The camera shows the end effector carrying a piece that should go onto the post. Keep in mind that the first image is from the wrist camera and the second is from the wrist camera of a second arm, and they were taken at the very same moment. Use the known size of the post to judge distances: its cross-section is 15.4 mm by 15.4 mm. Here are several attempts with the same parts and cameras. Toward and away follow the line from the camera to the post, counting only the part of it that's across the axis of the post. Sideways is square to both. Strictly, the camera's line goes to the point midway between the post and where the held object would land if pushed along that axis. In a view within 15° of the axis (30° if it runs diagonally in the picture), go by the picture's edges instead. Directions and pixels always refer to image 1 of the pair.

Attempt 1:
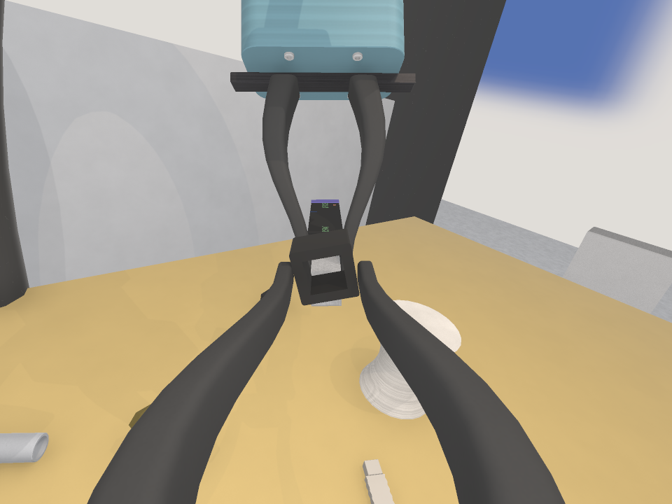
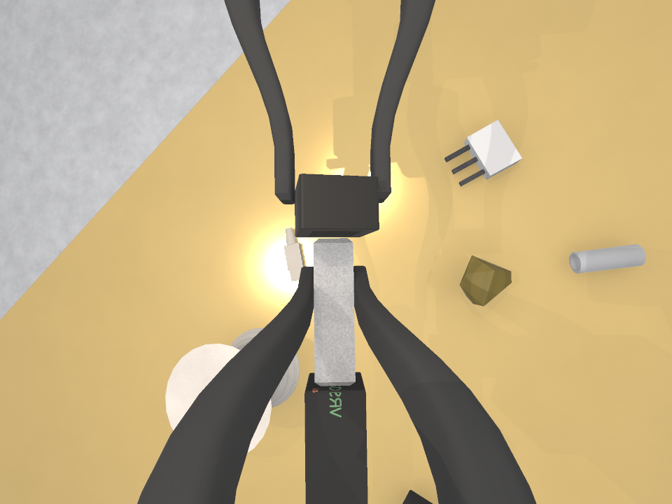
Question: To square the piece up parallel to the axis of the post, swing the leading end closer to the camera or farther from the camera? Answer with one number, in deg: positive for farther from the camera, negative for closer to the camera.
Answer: 0
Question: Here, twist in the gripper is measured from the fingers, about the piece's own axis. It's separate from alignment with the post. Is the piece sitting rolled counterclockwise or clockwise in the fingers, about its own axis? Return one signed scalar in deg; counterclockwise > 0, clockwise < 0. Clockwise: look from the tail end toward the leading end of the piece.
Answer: 10
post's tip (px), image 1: (326, 295)
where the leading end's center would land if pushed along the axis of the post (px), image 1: (325, 257)
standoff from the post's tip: 0.1 mm

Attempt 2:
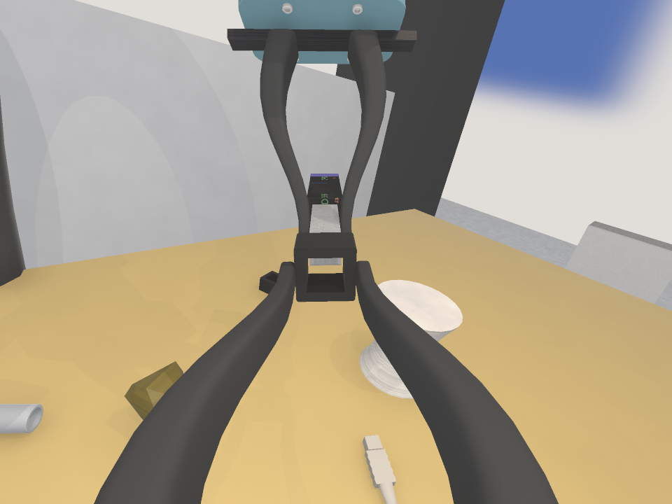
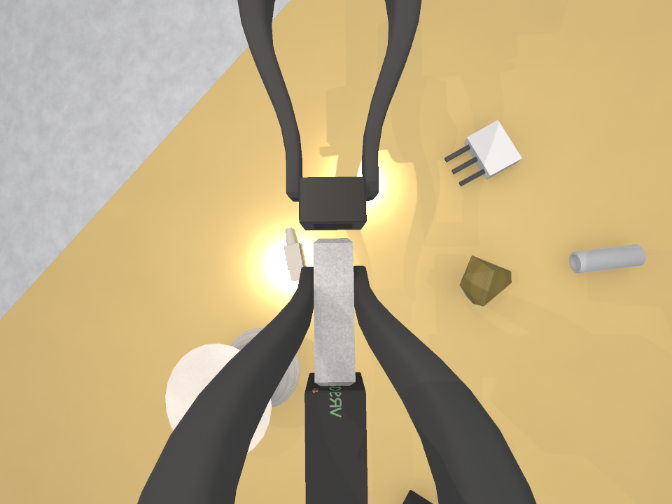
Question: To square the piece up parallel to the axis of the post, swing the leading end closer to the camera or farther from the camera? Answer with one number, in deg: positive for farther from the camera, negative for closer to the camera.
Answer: 0
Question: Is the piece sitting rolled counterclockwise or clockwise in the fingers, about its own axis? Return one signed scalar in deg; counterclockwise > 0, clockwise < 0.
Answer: 0
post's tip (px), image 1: (325, 252)
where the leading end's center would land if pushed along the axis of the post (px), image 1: (325, 252)
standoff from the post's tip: 5.4 mm

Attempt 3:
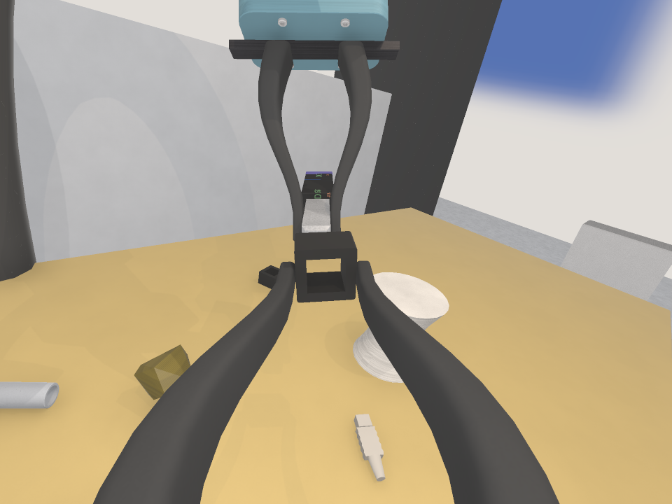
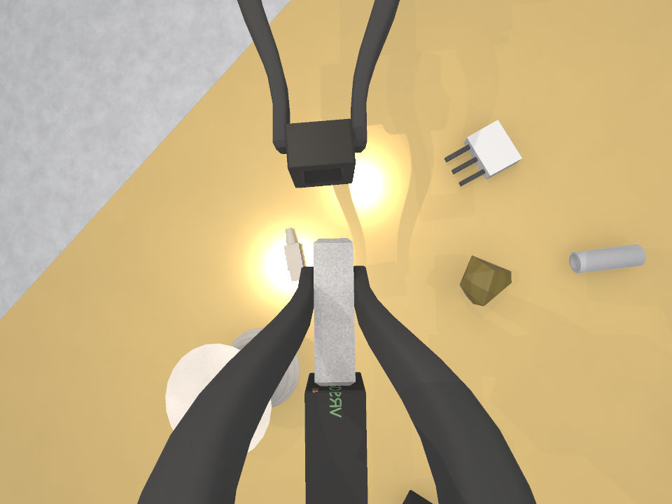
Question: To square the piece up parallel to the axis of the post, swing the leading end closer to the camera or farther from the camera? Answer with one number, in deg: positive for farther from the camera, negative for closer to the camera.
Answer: 3
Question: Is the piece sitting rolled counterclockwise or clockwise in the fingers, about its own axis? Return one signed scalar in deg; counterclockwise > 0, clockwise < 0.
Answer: 0
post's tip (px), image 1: (316, 240)
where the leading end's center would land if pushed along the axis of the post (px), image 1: (323, 236)
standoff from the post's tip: 25.5 mm

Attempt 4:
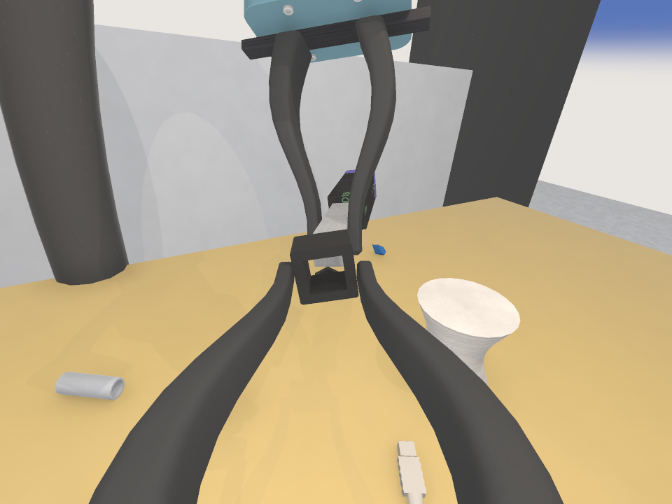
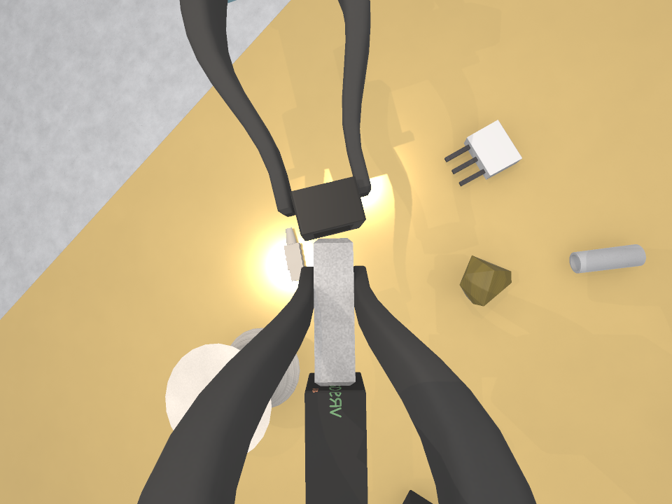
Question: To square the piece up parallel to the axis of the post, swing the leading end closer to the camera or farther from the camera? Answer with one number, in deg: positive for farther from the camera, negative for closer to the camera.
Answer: -7
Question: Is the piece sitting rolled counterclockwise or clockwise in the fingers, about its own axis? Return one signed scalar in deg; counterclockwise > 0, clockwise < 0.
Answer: 8
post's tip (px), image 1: (326, 254)
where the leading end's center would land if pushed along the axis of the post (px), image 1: (326, 254)
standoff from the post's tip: 3.3 mm

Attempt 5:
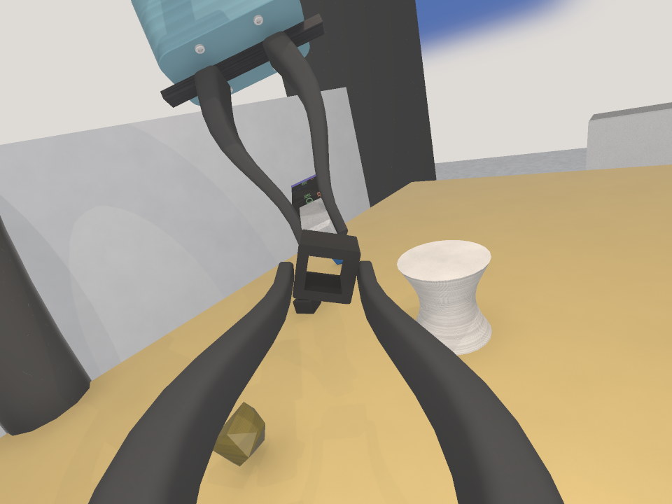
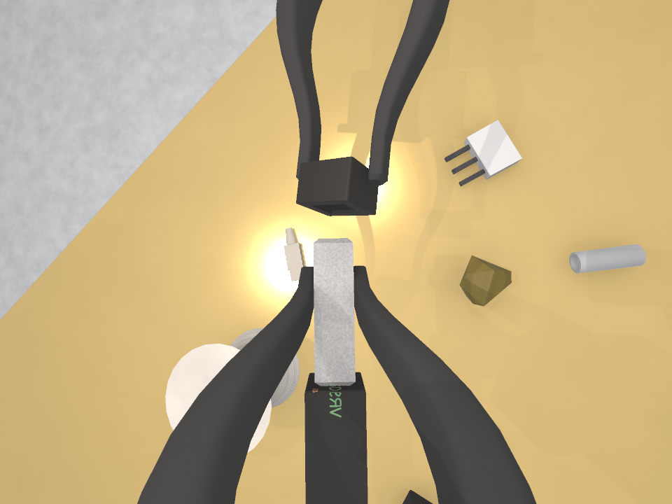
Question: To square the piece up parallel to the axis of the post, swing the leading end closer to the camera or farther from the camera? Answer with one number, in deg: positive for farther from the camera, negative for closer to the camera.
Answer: 3
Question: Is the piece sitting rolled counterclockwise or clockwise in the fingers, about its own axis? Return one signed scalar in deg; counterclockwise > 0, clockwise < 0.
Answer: -9
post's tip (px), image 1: (322, 240)
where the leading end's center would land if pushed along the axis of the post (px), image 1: (323, 248)
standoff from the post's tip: 13.2 mm
